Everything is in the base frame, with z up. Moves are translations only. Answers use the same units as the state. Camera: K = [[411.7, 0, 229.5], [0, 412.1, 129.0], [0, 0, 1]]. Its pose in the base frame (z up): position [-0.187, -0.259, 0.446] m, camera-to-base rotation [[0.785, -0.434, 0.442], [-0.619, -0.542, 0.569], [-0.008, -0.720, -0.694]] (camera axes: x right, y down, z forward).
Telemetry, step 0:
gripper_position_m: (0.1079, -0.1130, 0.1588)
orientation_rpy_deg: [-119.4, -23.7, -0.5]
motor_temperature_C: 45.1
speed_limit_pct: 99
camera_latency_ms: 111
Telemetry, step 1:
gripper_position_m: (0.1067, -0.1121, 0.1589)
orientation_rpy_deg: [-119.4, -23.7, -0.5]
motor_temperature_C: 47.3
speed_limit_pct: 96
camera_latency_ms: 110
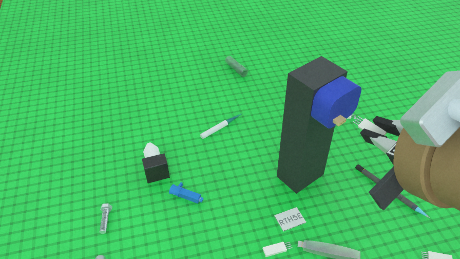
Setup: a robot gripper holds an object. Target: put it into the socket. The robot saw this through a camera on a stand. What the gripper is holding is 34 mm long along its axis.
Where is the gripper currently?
(0.1067, -0.1121, 0.1589)
